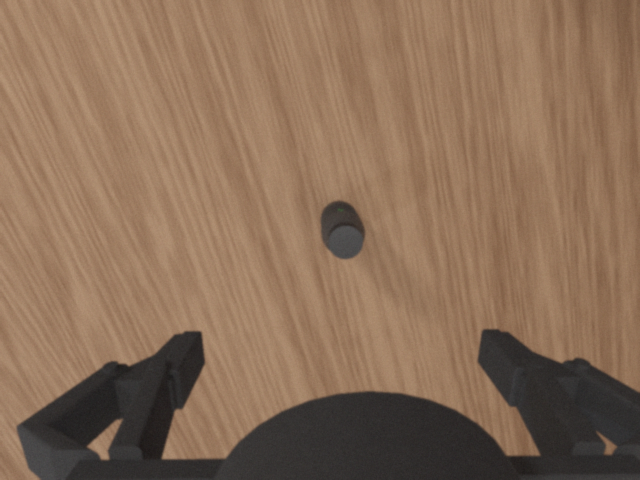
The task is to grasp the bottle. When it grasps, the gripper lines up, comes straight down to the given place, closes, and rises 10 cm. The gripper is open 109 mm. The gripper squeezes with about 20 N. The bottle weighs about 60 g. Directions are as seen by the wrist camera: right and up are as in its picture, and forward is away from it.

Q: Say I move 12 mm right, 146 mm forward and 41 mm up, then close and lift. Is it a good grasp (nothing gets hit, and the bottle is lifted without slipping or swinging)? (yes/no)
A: yes

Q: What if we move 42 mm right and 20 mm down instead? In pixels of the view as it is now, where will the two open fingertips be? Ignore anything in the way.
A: [309, 398] and [583, 396]

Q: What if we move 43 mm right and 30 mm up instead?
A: [312, 272] and [585, 271]

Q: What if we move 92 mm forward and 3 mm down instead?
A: [250, 308] and [415, 307]

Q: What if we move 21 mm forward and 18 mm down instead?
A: [219, 373] and [458, 371]
